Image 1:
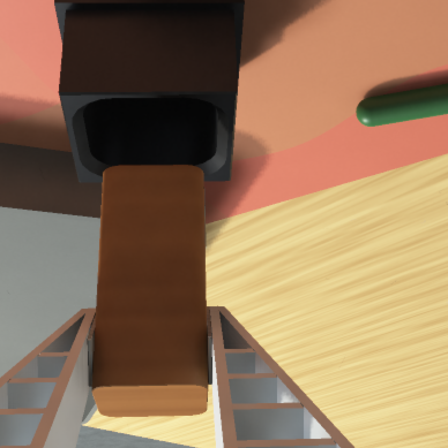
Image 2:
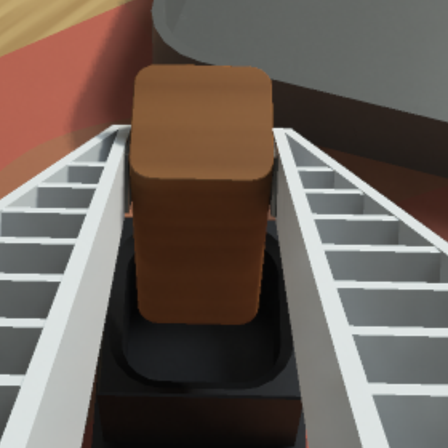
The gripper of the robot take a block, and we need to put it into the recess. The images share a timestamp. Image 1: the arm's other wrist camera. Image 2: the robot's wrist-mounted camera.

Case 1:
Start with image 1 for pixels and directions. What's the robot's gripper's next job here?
It's lined up and straight, so push it straight in.
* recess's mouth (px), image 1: (152, 141)
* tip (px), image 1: (154, 189)
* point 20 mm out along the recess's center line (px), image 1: (150, 231)
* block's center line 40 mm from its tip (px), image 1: (151, 396)
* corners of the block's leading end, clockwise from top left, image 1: (101, 165), (203, 164), (202, 211), (109, 213)
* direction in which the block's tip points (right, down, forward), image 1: [-0.03, -0.85, 0.52]
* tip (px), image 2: (198, 270)
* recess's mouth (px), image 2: (202, 302)
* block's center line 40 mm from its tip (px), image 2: (202, 124)
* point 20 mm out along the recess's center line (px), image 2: (203, 241)
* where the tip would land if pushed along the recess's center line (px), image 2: (198, 302)
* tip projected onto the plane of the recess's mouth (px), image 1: (155, 141)
